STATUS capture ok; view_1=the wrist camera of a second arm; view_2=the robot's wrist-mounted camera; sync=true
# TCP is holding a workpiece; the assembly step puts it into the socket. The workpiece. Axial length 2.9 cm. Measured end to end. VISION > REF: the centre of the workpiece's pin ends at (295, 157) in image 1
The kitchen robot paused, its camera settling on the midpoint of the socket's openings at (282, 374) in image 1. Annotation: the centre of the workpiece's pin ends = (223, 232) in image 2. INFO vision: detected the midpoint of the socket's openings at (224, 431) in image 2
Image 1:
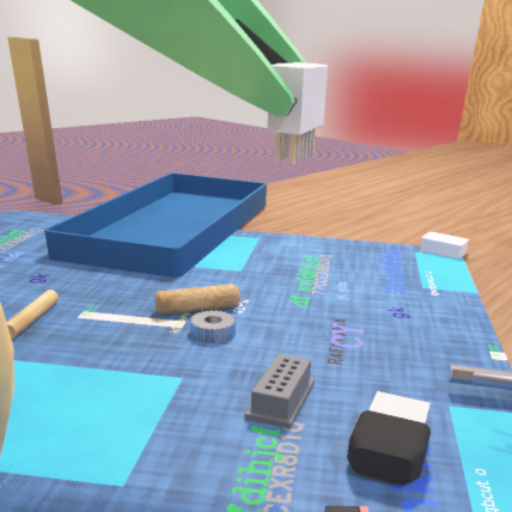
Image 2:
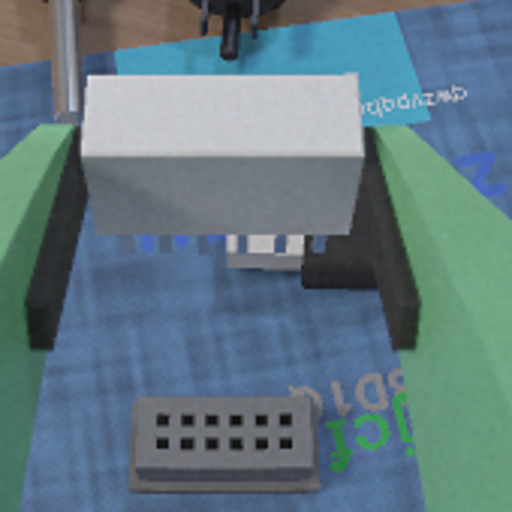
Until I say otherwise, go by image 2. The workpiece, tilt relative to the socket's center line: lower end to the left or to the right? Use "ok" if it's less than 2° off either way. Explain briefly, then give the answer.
Lower end at (223, 232)
20 mm back along its center line: (222, 153)
If it were straight, that would be at (223, 153)
The difference has a component of 0.3 px to the left
At about 8.38 px/mm, that's 0.3 / 8.38 = 0.0 mm
Its top leans asin(0.0 / 20) = 0° that way
Answer: ok

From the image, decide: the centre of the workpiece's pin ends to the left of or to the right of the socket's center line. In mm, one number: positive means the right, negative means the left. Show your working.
Lower end at (223, 232), socket at (224, 431)
Gap along the axis ≈ 88.9 mm
Pushed straight in, it lands at (223, 431)
Its miss has a component of 1.6 px to the left
Scale that way ≈ 4.86 px/mm
Offset = 1.6 / 4.86 = 0.3 mm
Answer: -0.3
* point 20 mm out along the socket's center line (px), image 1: (285, 332)
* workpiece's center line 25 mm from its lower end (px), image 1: (299, 77)
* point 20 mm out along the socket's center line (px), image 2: (224, 400)
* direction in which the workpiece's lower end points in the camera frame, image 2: [0.00, 0.60, 0.80]
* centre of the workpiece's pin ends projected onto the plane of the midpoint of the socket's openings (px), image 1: (283, 374)

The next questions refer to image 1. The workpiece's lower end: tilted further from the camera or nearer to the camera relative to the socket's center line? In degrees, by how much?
0°
